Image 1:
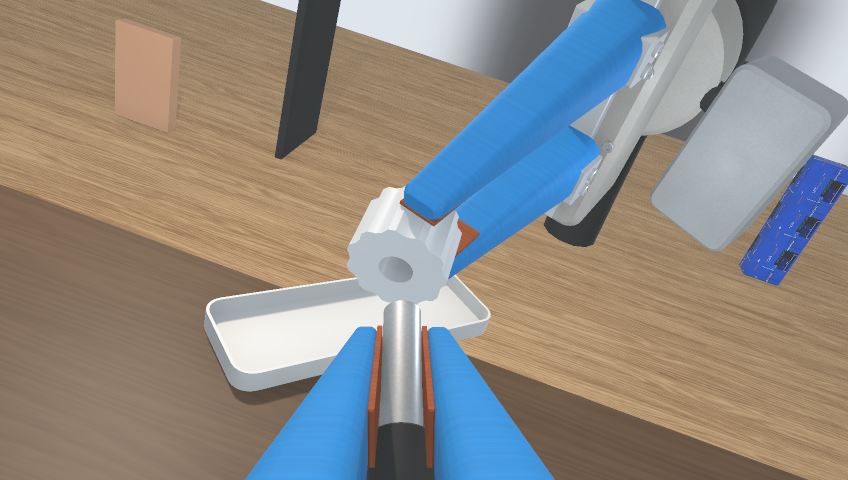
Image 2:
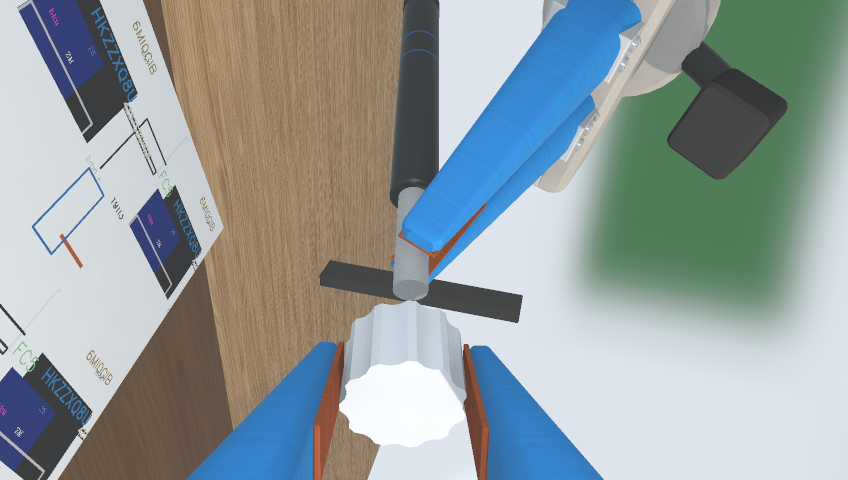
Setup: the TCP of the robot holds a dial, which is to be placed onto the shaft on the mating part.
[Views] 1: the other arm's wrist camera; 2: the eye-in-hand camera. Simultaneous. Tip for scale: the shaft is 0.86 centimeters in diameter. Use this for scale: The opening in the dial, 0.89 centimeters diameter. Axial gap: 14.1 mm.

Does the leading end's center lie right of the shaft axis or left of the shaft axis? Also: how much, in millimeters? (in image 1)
left, 1.7 mm
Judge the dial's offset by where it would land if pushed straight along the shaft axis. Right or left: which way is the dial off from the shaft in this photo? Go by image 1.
It's off to the left.
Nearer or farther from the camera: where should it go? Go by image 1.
nearer
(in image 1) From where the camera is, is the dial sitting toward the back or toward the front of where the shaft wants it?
back
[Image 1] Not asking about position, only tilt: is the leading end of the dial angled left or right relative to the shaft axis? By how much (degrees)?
left, 15°
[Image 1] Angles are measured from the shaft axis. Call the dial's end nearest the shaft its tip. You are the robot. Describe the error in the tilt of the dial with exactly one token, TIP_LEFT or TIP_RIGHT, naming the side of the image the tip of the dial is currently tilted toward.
TIP_LEFT
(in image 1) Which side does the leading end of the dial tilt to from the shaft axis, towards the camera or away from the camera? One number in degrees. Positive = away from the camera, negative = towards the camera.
-1
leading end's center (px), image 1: [395, 269]
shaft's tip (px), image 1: [402, 312]
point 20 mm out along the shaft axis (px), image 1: [402, 250]
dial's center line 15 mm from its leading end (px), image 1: [411, 230]
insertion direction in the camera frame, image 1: [0.02, 0.69, -0.72]
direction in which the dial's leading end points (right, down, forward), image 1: [-0.25, 0.65, -0.72]
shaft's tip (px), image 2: [410, 290]
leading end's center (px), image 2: [404, 344]
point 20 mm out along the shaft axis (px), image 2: [407, 364]
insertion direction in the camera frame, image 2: [0.02, -0.76, 0.65]
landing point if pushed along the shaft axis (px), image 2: [406, 294]
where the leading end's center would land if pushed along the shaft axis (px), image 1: [394, 314]
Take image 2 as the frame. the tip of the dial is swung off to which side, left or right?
left
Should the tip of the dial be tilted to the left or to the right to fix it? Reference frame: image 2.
The tip should be tilted to the right.
